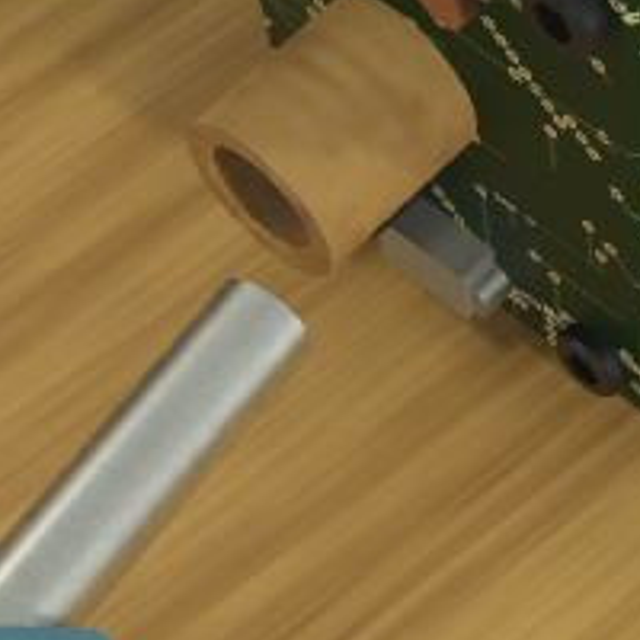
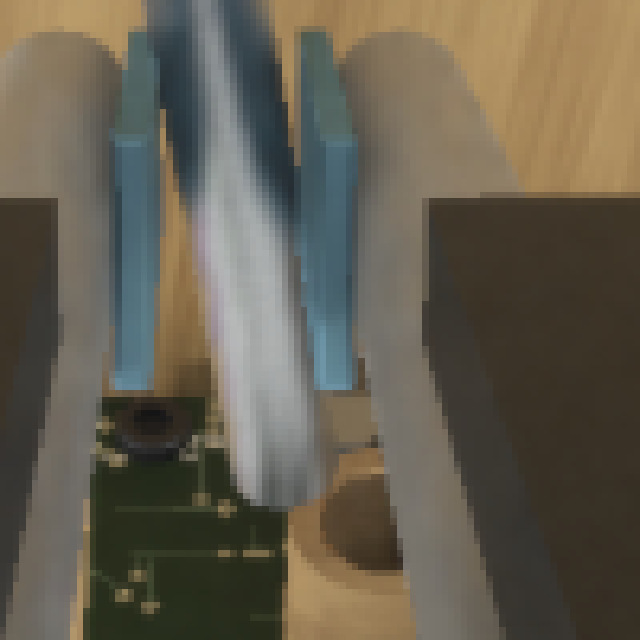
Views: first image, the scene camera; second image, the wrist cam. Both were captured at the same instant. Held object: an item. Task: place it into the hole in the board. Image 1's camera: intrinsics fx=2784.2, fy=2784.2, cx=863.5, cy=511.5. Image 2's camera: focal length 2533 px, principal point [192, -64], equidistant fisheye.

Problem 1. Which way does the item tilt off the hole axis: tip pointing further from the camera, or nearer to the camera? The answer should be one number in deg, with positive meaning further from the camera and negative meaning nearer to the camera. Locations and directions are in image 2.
1
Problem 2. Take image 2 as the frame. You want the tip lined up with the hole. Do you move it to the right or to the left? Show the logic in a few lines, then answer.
Tip at [285, 466], hole at [383, 519]
Gap along the axis ≈ 7.1 mm
Pushed straight in, it lands at [283, 523]
Its miss has a component of 100.2 px to the left
Scale that way ≈ 12.67 px/mm
Offset = 100.2 / 12.67 = 7.9 mm
Answer: right
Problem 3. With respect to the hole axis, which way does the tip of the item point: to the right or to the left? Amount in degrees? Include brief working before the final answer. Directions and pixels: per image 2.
Tip at [285, 466]
30 mm back along its center line: [238, 189]
If it were straight, that would be at [294, 184]
The difference has a component of 55.7 px to the left
At about 14.57 px/mm, that's 55.7 / 14.57 = 3.8 mm
Its back end leans asin(3.8 / 30) = 7° that way, so its tip points to the right
Answer: right, 7°
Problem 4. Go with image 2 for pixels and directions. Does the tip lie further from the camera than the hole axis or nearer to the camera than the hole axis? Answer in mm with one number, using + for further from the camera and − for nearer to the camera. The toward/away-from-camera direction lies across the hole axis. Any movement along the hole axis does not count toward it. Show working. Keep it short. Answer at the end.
Image 2: tip at [285, 466], hole at [383, 519]
Image 1: tip at [268, 317], hole at [258, 200]
Let g be the gap along the axis, d the offset away from image 2's camera, and s the offset to the right in image 2
s ≈ -7.9 mm
In image 2 it looks 3.5 mm out along the axis: 0.63 g + 0.78 d + 0.02 s = 3.5
In image 1 it looks 5.4 mm out along the axis: 0.95 g + 0.28 d + 0.14 s = 5.4
Solving: g = 7.2 mm, d = -1.1 mm
Answer: -1.1
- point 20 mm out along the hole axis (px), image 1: [64, 375]
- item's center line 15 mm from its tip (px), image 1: [140, 467]
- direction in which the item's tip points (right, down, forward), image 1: [0.52, -0.74, 0.42]
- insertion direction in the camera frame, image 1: [0.62, -0.68, 0.39]
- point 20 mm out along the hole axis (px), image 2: [397, 349]
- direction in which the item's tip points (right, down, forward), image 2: [0.13, 0.78, 0.61]
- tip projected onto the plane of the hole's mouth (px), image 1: [334, 256]
